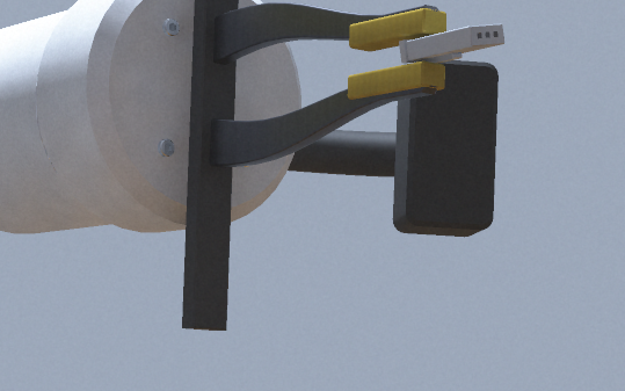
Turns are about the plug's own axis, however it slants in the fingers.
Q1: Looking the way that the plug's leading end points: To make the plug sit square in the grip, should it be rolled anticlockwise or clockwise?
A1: Anticlockwise

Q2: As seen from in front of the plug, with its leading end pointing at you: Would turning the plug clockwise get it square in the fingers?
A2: Yes

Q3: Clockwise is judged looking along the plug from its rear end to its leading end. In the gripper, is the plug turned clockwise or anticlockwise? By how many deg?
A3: 12° clockwise
